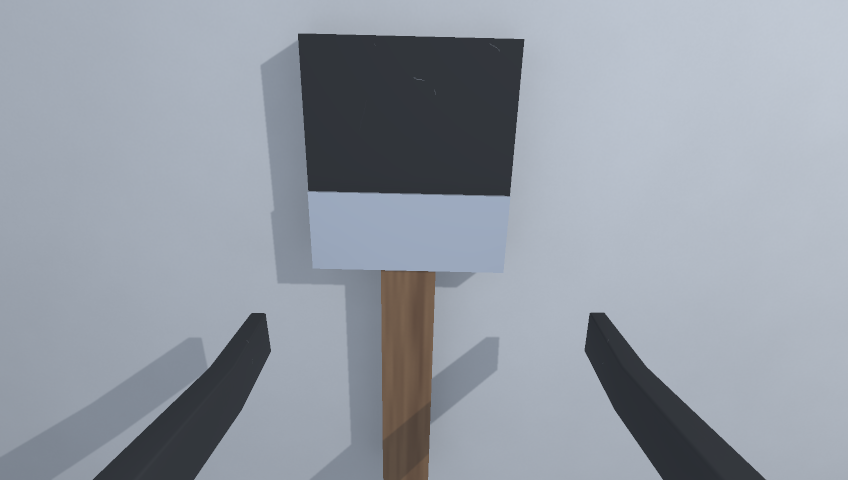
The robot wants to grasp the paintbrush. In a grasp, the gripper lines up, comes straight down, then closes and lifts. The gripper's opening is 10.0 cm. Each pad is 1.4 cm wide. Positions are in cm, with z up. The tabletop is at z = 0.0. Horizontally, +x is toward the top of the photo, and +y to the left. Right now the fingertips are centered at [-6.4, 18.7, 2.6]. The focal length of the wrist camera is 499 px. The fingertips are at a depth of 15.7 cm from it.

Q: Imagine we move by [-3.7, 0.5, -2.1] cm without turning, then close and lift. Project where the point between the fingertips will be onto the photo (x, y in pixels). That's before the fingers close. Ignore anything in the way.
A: [414, 386]

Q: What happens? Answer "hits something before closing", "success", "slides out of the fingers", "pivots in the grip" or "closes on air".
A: success

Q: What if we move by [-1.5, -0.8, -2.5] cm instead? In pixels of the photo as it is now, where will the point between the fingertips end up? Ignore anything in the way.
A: [448, 331]

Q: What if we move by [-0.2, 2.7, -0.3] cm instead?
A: [342, 334]
